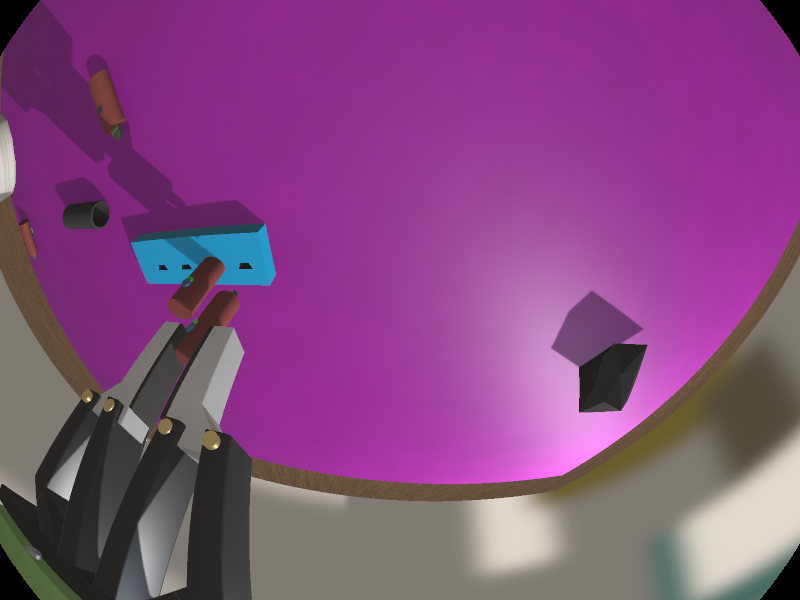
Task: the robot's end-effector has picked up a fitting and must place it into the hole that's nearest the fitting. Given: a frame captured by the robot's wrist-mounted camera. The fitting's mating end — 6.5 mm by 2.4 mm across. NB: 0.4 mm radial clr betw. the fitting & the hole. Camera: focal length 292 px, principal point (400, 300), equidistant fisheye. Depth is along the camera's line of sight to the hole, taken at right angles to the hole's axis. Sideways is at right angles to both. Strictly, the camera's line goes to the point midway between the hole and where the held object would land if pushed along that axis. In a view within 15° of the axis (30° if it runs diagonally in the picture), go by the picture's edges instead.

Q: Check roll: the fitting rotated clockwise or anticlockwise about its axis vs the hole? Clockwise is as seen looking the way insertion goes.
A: anticlockwise
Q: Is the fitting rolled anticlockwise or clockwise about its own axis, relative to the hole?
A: anticlockwise
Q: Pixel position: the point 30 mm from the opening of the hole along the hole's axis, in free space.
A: (216, 307)
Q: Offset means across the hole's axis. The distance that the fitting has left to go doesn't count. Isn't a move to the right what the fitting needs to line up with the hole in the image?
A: No
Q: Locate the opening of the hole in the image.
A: (245, 266)
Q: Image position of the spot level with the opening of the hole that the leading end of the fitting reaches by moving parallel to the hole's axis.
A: (247, 272)
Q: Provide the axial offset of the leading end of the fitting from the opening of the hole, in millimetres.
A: 15.6 mm
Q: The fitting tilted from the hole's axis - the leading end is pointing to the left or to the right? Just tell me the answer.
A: right
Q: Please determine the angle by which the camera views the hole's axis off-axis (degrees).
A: 42 degrees
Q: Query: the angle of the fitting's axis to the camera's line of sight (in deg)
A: 47 degrees
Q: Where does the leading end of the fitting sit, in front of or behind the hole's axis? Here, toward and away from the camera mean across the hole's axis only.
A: behind
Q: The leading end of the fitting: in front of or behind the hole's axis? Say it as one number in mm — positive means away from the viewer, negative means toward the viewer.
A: 2.1
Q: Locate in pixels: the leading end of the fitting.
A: (233, 292)
